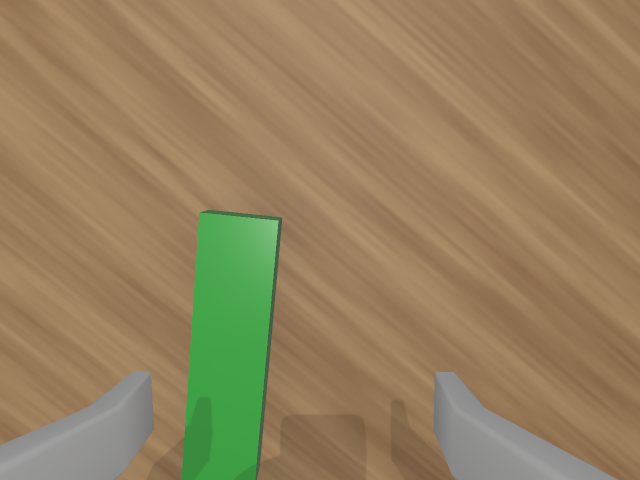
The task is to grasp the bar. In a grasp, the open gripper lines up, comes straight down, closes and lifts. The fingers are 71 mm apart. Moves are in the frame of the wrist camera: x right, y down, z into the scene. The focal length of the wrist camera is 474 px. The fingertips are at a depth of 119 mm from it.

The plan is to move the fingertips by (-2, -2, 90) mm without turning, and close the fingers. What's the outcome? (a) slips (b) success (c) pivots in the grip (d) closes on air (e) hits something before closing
e

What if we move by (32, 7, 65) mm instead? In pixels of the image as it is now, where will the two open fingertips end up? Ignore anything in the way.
(293, 362) and (476, 362)

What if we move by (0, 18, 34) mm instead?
(189, 420) and (408, 421)

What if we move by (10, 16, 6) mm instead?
(198, 456) and (467, 457)

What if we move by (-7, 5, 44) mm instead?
(177, 372) and (383, 372)
